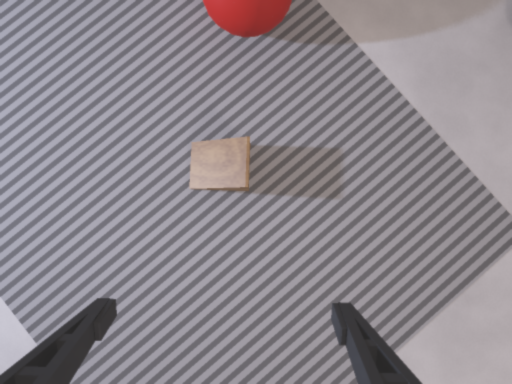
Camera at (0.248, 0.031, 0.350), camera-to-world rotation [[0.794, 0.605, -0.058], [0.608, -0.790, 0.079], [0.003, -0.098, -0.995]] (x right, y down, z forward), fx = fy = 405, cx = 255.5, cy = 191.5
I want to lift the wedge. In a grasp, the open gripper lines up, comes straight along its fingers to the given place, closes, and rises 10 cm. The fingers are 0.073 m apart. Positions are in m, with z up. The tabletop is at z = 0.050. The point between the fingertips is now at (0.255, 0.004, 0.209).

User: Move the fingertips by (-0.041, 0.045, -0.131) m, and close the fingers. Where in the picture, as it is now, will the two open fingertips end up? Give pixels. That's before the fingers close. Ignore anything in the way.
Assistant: (177, 178) and (285, 180)

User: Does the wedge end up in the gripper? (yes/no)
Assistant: no
